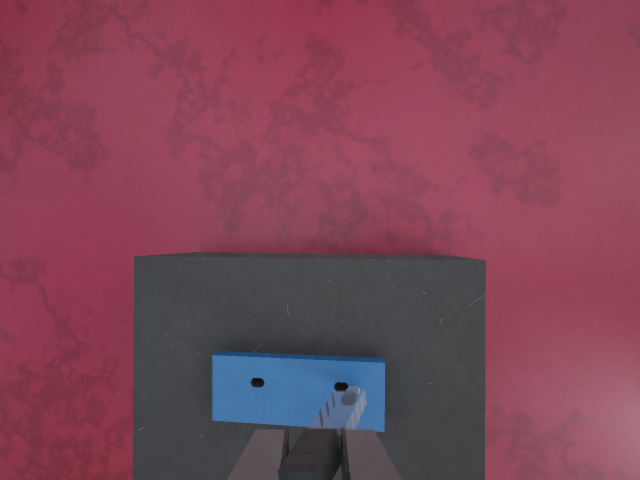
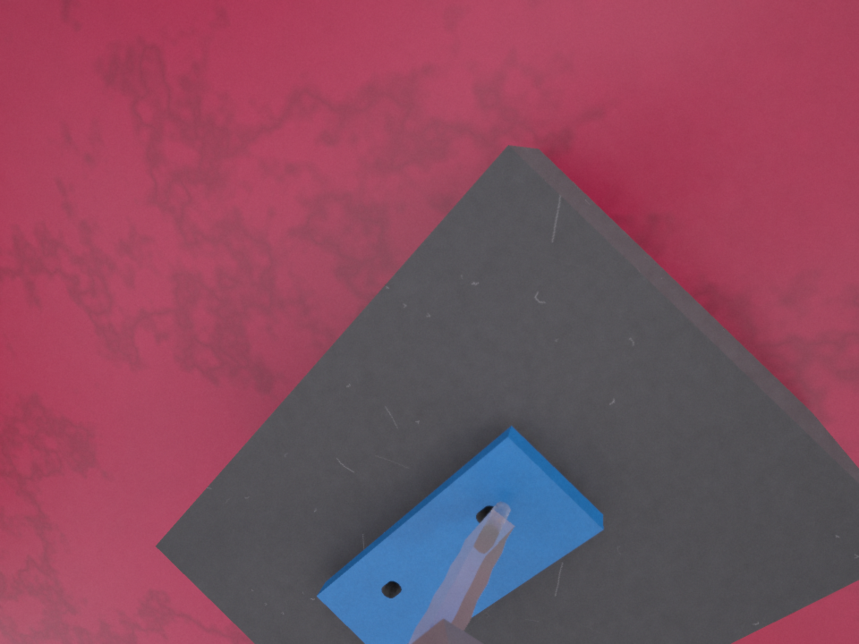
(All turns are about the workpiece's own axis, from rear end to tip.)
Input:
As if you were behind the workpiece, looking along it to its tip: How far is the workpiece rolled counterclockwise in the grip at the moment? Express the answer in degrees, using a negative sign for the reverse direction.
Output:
11
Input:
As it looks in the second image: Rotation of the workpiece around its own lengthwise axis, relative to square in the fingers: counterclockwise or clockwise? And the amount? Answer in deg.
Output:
11 degrees counterclockwise
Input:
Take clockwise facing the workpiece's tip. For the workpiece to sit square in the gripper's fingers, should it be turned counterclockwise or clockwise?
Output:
counterclockwise
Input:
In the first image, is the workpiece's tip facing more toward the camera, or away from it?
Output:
away
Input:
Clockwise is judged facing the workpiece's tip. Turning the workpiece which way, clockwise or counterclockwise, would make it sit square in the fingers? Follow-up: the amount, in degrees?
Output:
11 degrees counterclockwise
